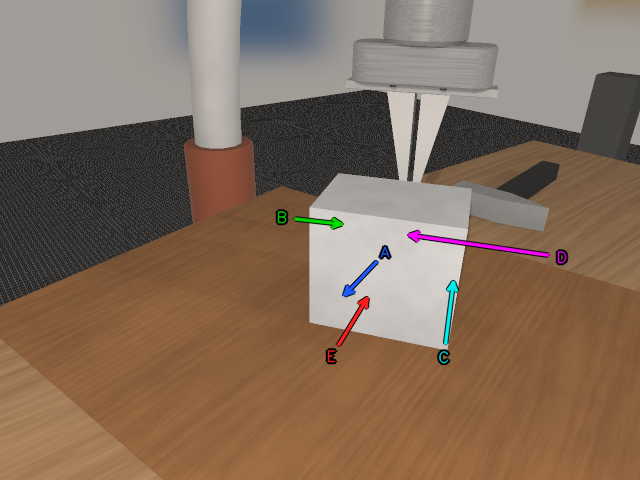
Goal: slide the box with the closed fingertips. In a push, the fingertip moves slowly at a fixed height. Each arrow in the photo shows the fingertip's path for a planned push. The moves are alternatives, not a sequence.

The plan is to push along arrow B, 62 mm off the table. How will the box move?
It slides along with almost no turn.

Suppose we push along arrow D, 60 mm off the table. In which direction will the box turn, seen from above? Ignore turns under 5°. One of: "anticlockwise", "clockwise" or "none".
none
